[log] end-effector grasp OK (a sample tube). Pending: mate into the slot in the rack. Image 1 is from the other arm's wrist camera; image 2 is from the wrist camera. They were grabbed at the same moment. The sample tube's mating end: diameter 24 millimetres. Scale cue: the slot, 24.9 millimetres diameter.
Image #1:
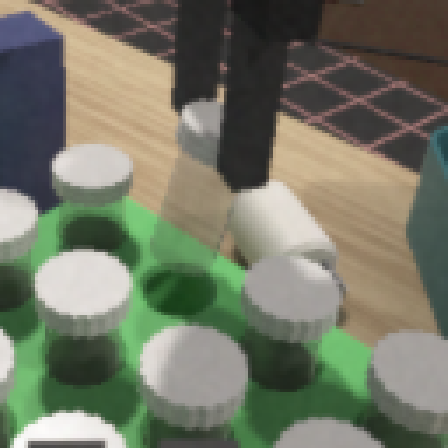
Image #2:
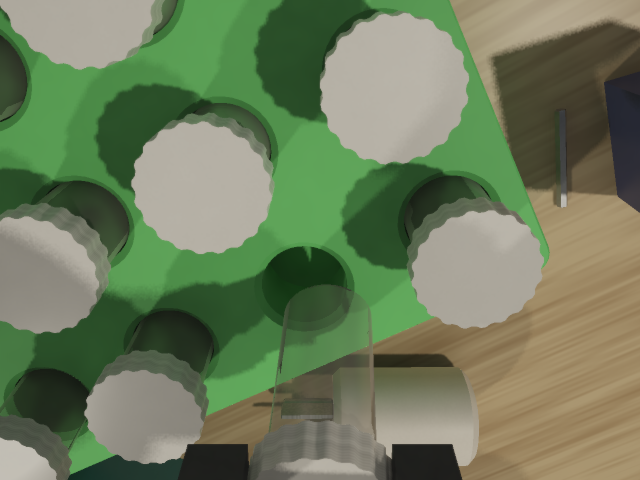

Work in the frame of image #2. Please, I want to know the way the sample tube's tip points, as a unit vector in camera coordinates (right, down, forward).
[0.04, -0.57, 0.82]

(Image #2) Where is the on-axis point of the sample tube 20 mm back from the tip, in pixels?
(325, 370)

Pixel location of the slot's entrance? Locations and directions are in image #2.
(304, 288)

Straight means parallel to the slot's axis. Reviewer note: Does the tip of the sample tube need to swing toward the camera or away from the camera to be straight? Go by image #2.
The tip needs to swing 11° away from the camera.

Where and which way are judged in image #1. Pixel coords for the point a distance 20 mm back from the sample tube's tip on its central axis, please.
(196, 210)

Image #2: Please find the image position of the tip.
(327, 316)

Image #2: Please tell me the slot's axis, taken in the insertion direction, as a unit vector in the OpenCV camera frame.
[0.00, -0.40, 0.92]

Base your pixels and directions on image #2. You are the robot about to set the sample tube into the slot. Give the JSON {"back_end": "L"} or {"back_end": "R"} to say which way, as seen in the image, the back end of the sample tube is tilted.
{"back_end": "L"}

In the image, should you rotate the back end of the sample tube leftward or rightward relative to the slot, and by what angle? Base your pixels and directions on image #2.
Rightward, 2°

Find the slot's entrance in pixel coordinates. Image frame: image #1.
(177, 288)

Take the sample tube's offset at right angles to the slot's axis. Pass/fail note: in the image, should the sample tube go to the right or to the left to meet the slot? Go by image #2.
To the left

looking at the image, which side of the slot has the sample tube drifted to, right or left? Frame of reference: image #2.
right

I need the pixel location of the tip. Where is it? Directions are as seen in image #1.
(181, 254)

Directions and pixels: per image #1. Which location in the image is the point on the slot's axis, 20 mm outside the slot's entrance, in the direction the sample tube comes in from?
(181, 245)

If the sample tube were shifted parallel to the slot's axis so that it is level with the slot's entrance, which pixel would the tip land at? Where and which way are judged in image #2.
(327, 298)

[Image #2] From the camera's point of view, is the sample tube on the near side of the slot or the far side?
The far side.

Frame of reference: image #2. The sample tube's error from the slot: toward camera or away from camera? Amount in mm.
Away from camera, 3.3 mm.

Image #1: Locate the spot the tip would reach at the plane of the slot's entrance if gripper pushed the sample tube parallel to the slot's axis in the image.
(180, 274)

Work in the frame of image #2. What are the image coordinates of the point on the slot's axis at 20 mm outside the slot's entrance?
(302, 324)

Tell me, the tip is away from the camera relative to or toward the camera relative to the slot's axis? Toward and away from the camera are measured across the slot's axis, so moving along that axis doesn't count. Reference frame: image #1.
Away

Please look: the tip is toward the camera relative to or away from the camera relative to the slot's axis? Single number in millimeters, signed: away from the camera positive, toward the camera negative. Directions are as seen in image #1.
7.5
